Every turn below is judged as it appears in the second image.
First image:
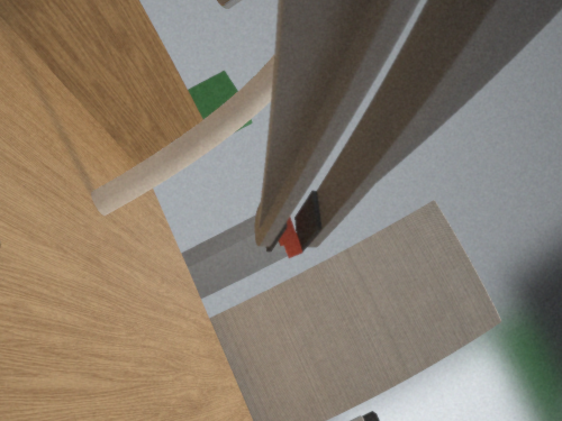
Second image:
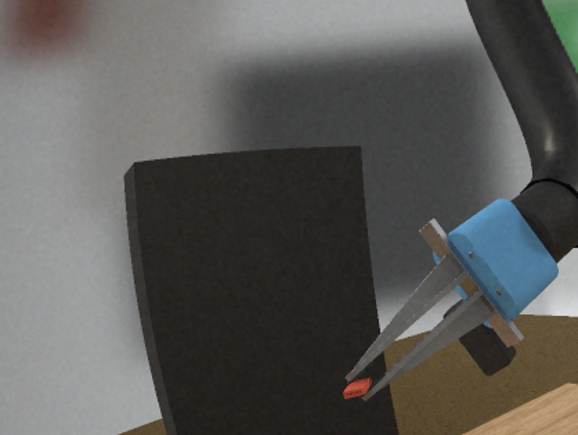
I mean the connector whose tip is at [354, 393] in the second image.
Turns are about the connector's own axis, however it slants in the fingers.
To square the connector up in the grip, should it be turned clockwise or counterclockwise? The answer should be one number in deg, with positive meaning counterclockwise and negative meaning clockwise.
27

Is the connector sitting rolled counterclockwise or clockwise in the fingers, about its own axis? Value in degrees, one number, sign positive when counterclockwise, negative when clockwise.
-27

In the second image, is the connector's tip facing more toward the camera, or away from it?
Toward

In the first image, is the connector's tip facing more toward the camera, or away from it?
Away
